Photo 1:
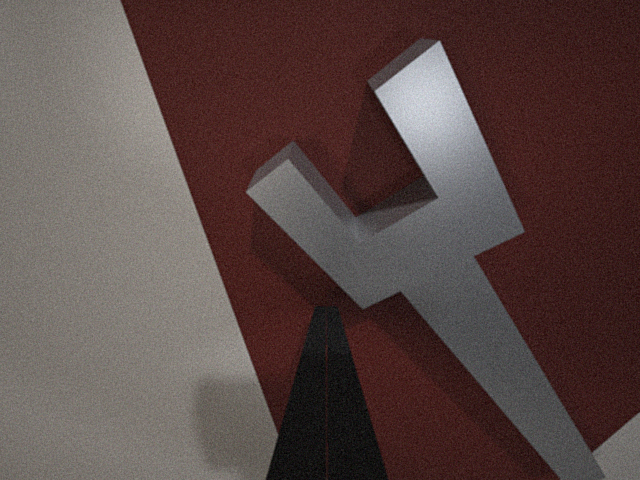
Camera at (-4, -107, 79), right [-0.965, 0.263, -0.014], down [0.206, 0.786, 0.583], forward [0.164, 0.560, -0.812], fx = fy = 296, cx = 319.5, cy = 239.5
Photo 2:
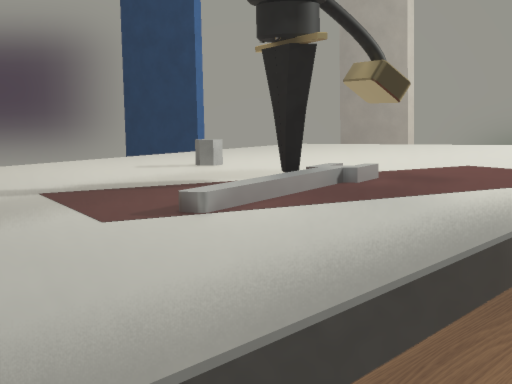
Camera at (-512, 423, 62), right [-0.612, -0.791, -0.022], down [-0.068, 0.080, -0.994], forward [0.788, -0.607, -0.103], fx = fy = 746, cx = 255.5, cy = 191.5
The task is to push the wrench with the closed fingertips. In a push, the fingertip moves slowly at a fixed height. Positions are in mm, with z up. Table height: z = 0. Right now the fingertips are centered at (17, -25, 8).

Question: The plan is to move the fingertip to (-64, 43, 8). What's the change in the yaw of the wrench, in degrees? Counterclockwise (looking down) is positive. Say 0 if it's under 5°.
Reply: 0
